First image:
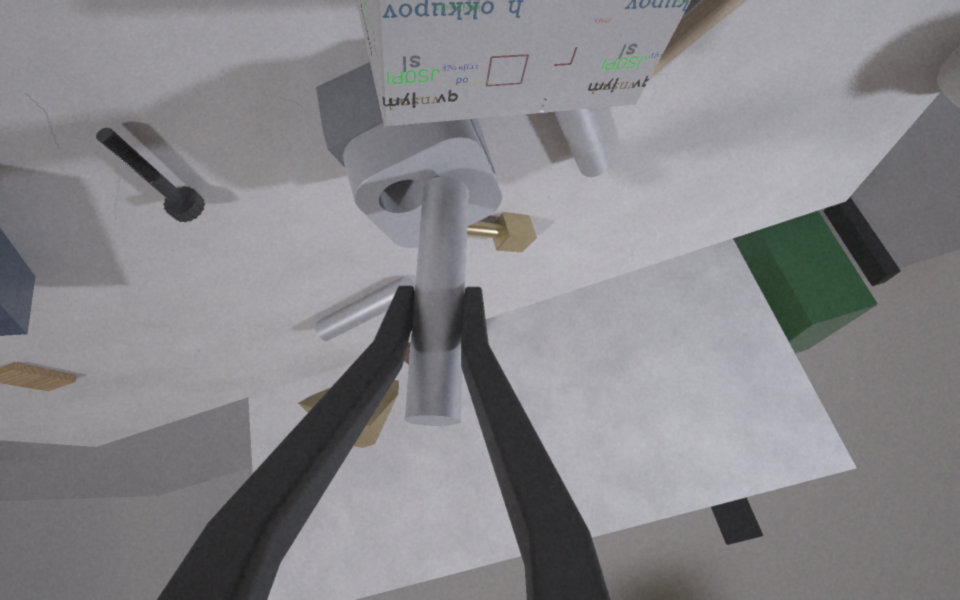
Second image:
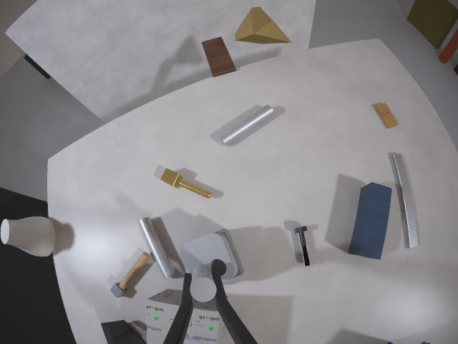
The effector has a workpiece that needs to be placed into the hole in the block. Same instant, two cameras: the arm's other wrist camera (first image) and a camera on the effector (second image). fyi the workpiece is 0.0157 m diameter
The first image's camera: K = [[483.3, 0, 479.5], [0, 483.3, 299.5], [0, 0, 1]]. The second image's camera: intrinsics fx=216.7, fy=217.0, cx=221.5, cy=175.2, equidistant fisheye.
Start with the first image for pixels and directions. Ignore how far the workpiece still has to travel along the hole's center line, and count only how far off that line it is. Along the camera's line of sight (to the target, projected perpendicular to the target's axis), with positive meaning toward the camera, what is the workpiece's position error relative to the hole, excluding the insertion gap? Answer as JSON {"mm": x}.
{"mm": 1}
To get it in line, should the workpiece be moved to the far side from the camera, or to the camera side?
To the far side from the camera, 1 mm.
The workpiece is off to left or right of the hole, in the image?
Right
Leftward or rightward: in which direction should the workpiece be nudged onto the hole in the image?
Leftward
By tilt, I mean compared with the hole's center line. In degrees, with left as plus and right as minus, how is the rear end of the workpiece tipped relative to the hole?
+19°
